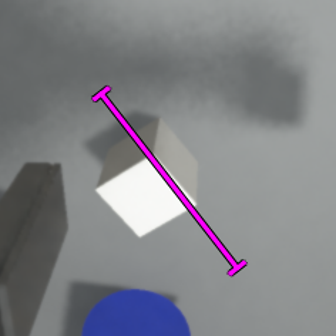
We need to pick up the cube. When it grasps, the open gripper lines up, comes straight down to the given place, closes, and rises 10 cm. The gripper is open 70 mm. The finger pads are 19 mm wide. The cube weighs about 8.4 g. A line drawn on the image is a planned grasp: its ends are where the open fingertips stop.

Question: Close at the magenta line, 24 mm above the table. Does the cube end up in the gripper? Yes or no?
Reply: No
